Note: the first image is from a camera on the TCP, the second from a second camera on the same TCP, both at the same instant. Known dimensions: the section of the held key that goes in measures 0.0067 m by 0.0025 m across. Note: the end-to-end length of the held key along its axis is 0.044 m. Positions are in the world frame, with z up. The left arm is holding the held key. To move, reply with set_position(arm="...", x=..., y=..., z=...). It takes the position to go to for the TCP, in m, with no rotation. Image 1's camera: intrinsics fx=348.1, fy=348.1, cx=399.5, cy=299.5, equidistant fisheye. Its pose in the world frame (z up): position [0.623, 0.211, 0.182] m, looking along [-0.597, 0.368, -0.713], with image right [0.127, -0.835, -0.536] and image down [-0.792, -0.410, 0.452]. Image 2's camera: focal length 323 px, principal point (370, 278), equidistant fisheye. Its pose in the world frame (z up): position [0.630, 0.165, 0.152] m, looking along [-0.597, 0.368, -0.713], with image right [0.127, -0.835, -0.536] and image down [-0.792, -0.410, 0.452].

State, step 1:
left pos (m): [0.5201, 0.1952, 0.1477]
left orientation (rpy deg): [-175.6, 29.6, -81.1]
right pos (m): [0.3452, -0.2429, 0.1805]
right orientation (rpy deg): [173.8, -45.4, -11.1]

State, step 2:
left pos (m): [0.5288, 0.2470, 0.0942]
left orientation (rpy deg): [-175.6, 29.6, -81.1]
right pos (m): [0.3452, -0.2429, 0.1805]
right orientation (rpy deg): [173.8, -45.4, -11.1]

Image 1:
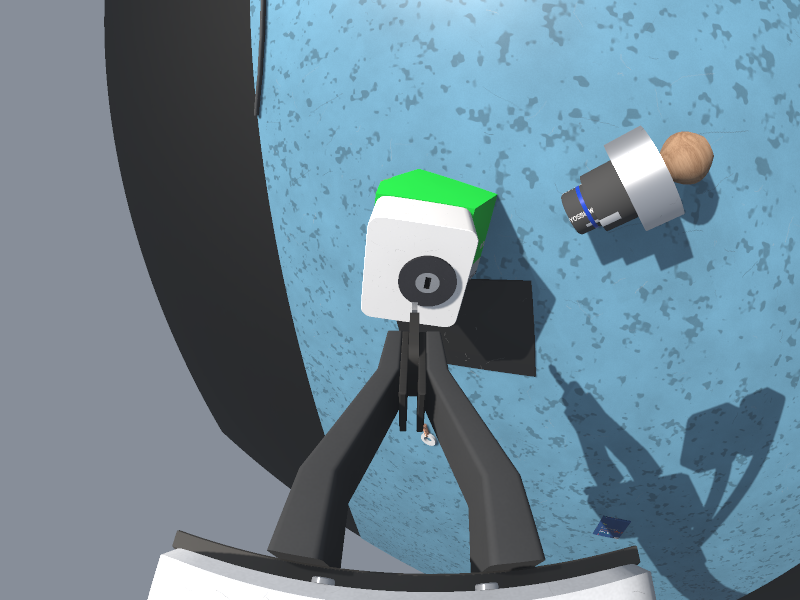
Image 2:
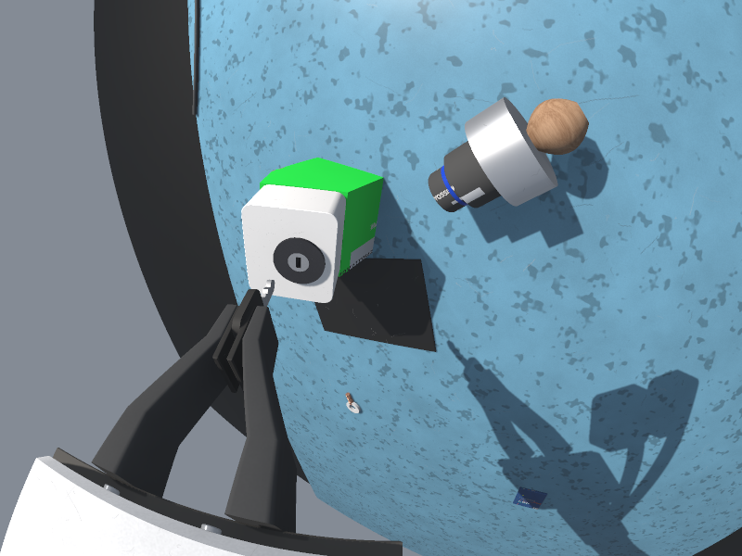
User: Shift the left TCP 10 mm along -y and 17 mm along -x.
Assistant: set_position(arm="left", x=0.5118, y=0.2370, z=0.0942)
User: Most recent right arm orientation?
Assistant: [173.8, -45.4, -11.1]
